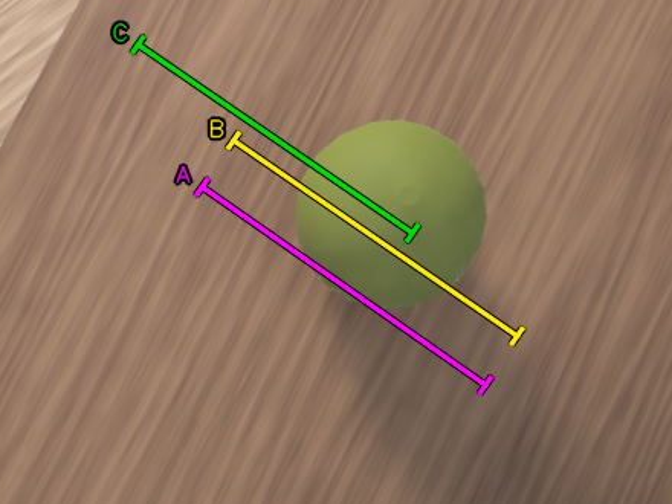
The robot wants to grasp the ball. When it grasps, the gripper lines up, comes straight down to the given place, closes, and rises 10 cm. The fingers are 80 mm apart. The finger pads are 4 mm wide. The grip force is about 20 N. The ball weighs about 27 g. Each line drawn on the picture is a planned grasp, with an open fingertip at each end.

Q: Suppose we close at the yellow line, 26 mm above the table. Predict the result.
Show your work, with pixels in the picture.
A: Open fingertips: (233, 140) and (517, 336)
Way in: clear.
The fingers overlap it by 17 mm from their tips.
Width at the pads: 41 mm
Once gripped, the pads press on it about 20° from head-on.
Weight: about 27 g
Center of mass: (388, 215), 7 mm horizontally from the middle of where it's gripped
The pads can hold that.
Answer: It's held firmly, and lifts cleanly.
